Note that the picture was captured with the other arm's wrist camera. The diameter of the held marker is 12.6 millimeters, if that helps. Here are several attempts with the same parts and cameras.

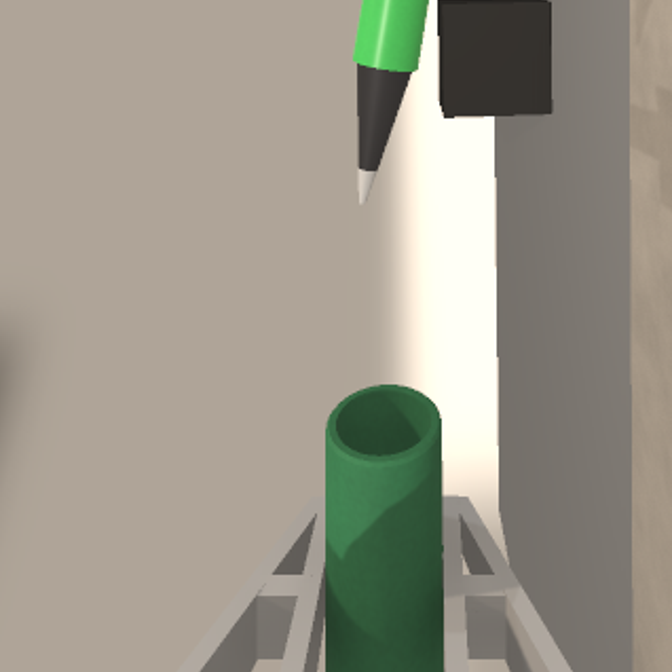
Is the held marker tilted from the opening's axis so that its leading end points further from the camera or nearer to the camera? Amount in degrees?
3° further
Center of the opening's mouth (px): (384, 419)

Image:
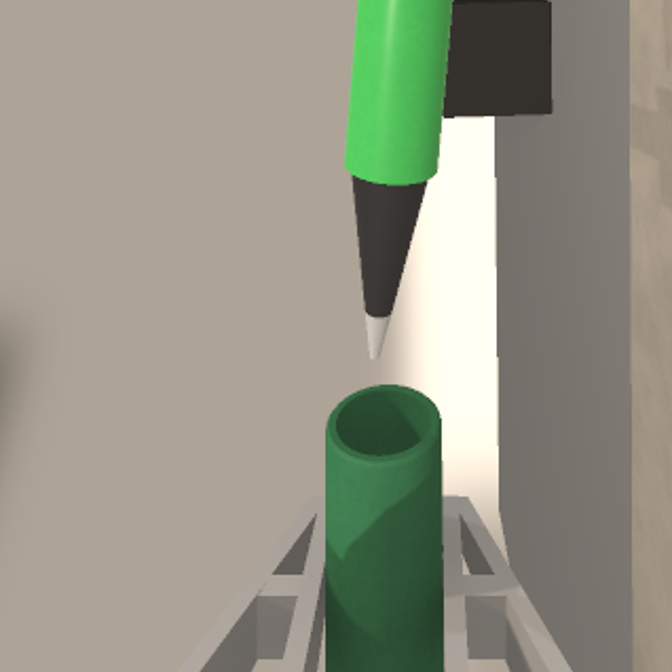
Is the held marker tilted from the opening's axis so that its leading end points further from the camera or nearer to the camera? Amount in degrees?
6° further
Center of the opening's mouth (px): (384, 419)

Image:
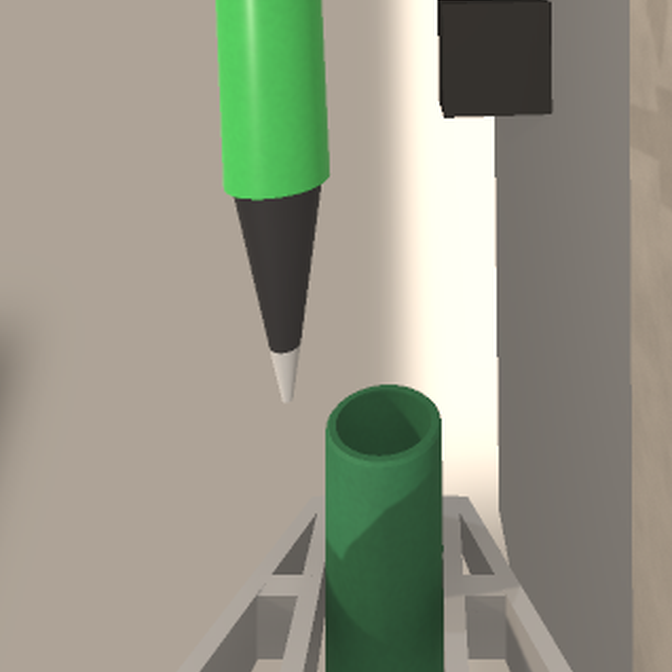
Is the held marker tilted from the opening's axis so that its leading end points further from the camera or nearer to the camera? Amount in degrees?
2° further
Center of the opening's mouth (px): (384, 419)

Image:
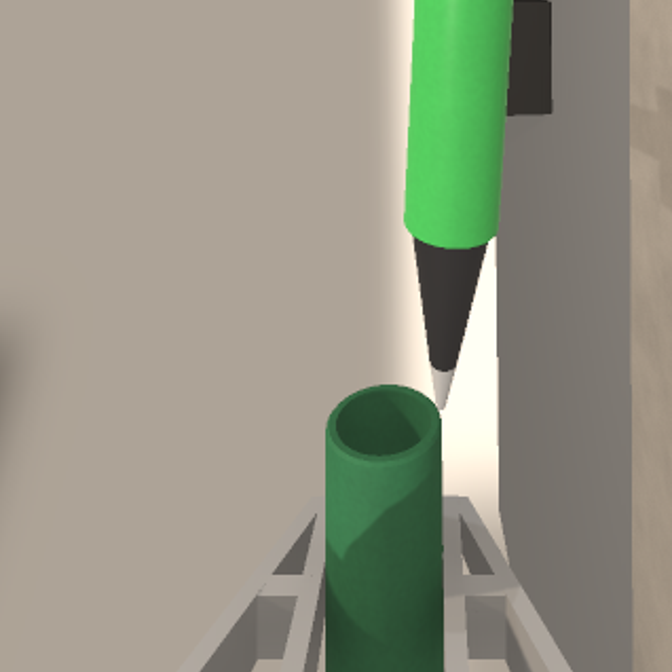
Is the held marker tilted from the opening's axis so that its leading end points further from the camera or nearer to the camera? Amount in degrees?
9° further
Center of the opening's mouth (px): (384, 419)

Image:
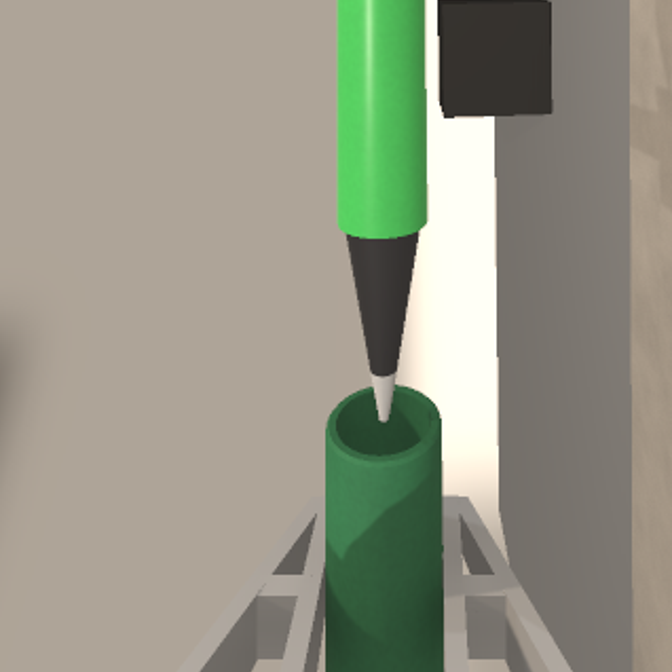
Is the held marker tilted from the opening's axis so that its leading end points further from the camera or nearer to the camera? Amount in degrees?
0°
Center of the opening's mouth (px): (384, 419)
